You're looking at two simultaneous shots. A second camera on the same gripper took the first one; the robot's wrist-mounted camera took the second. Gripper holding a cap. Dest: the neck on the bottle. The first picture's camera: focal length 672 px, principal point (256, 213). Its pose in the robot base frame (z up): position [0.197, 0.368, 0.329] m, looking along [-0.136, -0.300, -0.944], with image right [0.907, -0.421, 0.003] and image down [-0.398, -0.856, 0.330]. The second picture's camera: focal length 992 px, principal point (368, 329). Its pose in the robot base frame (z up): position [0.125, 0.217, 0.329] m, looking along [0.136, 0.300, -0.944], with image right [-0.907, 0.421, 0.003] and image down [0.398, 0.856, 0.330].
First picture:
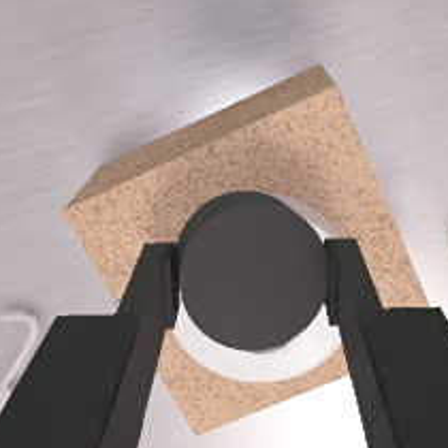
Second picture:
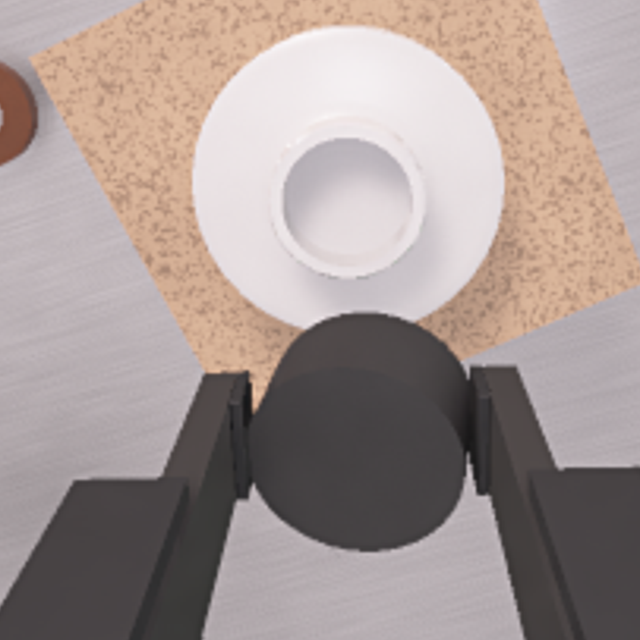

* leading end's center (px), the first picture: (243, 258)
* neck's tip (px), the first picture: (260, 318)
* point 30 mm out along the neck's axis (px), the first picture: (261, 362)
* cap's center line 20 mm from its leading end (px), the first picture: (254, 275)
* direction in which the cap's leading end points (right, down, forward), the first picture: [-0.17, -0.18, 0.97]
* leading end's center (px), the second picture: (372, 401)
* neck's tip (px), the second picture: (347, 203)
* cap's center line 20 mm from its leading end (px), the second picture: (356, 454)
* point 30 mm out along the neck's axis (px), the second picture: (344, 234)
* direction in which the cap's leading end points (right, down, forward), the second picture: [0.16, -0.46, 0.87]
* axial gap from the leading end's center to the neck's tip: 29 mm
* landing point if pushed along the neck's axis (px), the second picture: (372, 353)
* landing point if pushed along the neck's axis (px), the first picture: (244, 226)
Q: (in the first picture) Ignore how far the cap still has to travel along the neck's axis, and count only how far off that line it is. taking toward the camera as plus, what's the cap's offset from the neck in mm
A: +37 mm
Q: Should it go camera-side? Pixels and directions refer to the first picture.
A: No.
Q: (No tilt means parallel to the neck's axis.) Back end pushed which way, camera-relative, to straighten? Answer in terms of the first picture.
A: Away from the camera.
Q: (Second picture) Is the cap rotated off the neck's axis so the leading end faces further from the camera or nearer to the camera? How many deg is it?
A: nearer, 8.6°
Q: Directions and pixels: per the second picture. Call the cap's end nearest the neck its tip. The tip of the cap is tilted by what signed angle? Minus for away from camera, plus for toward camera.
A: +8.6°
